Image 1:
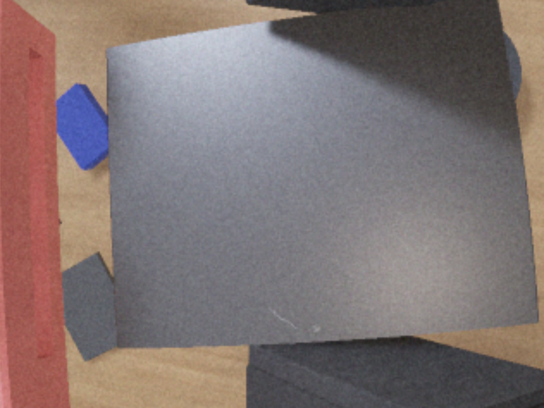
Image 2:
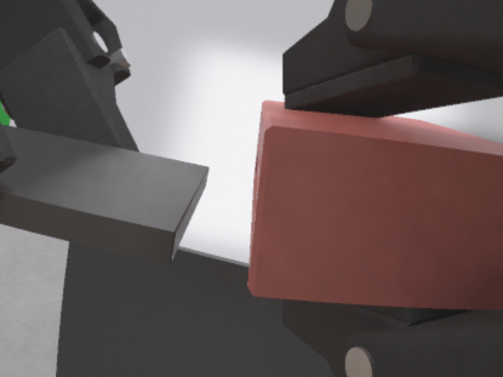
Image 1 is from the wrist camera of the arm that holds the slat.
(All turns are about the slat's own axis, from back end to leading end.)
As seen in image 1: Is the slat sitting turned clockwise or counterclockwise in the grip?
clockwise
